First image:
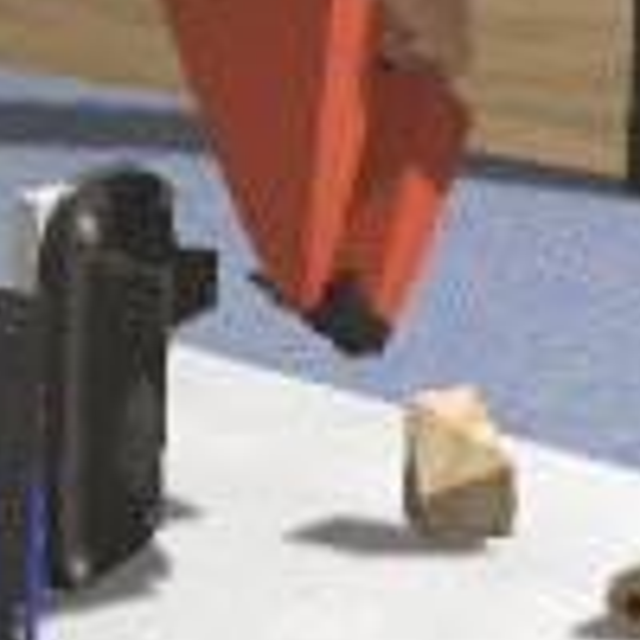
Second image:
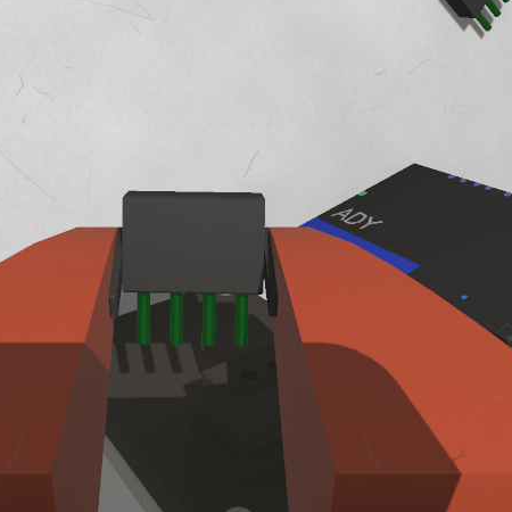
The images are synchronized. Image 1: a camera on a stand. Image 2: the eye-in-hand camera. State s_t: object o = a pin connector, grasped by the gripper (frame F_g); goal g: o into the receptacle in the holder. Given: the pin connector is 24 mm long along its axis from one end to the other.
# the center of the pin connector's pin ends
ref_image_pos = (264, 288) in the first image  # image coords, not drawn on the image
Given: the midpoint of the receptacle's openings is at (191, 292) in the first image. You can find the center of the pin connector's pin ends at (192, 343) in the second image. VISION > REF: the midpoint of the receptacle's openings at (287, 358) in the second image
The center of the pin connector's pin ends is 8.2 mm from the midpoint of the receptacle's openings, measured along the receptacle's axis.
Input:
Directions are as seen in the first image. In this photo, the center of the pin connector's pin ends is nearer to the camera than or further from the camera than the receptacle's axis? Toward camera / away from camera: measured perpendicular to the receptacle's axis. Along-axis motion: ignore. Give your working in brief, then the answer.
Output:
The first image: leading end at (264, 288), receptacle at (191, 292)
The second image: leading end at (192, 343), receptacle at (287, 358)
Let g be the gap along the axis, d the offset away from the first image's camera, and s the offset downward in the first image
s ≈ -2.5 mm
In the first image it looks 13.7 mm out along the axis: 0.93 g + 0.36 d = 13.7
In the second image it looks -14.6 mm across the axis (right is positive): -0.94 d - 0.35 s = -14.6
Solving: g = 8.4 mm, d = 16.5 mm
Answer: further
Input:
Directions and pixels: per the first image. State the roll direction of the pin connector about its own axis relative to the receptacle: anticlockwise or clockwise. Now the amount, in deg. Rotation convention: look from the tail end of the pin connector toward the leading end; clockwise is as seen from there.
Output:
30 deg clockwise
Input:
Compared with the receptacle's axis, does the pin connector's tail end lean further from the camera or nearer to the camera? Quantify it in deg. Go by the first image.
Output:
9 deg nearer
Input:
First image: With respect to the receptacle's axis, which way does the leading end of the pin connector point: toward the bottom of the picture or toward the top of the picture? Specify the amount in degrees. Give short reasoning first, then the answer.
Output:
Leading end at (264, 288)
20 mm back along its center line: (352, 318)
If it were straight, that would be at (363, 300)
The difference has a component of 19.6 px toward the bottom of the picture
At about 5.31 px/mm, that's 19.6 / 5.31 = 3.7 mm
Its tail end leans asin(3.7 / 20) = 11° that way, so its leading end points toward the top of the picture
Answer: 11 deg up
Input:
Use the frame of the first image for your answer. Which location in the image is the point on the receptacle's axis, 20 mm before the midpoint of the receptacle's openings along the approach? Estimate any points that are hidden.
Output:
(291, 305)
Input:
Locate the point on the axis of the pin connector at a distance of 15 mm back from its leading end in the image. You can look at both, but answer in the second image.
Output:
(193, 248)
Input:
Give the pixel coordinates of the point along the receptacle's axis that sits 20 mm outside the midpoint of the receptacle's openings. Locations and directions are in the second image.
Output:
(281, 248)
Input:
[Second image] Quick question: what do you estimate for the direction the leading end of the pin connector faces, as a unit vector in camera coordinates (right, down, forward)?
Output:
[-0.01, 1.00, 0.08]
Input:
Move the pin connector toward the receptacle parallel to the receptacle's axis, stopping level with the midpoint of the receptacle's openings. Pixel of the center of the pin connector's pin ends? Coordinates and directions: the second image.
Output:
(196, 389)
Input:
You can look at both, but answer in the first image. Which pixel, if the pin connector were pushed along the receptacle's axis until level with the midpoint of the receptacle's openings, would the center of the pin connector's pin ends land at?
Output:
(224, 283)
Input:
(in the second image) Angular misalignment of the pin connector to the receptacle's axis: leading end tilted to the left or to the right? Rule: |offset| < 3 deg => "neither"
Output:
left
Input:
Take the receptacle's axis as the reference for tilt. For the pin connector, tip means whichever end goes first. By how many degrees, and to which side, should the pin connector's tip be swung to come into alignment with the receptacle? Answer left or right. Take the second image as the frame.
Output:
5 degrees, right
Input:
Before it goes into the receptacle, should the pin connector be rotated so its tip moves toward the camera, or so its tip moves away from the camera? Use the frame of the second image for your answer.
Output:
It should be rotated so its tip moves away from the camera.
